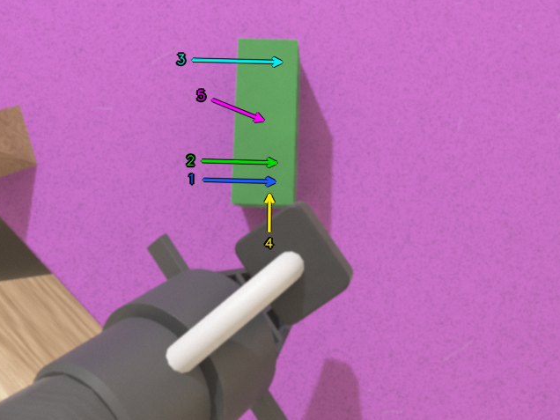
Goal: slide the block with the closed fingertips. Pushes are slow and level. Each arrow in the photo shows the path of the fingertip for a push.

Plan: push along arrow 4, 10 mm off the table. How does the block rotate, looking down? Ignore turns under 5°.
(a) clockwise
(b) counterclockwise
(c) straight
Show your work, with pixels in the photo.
The push goes from (269, 231) to (269, 195).
In the photo, it goes mostly up.
The center of mass is at (268, 127). Projected to the push's height, it's at (270, 131).
The push's line passes through the center of mass.
Pushing up, through the center of mass, slides it with almost no turn.
Answer: c
